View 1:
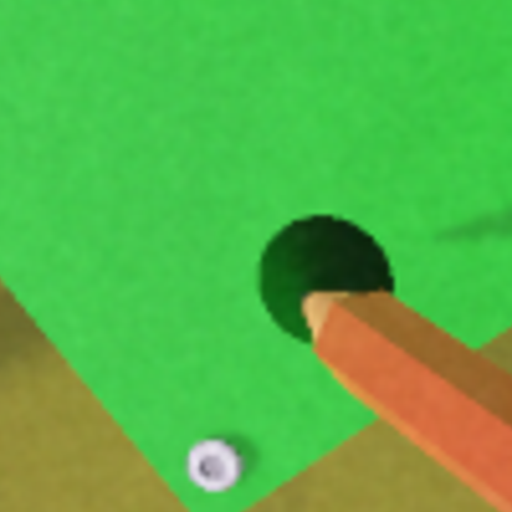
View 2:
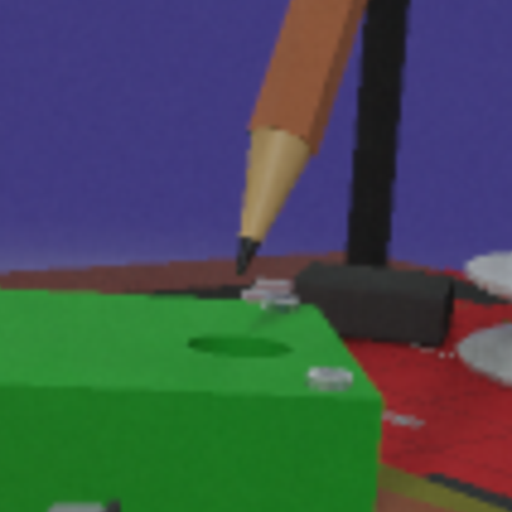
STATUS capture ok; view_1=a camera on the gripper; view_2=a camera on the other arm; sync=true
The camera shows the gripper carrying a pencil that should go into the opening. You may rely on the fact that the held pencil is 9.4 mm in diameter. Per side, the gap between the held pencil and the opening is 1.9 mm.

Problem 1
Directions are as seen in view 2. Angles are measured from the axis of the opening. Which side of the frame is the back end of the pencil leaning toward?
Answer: Right
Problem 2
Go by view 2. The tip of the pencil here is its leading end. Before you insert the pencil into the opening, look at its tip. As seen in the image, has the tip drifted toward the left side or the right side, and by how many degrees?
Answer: The left side, 14 degrees
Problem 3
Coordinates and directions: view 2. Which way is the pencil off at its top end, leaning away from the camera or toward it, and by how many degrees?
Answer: Away from the camera, 26°
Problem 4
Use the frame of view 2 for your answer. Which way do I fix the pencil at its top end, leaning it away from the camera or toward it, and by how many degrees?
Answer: Toward the camera, 26°
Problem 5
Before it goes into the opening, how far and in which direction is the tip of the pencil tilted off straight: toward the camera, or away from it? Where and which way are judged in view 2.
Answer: 26° toward the camera
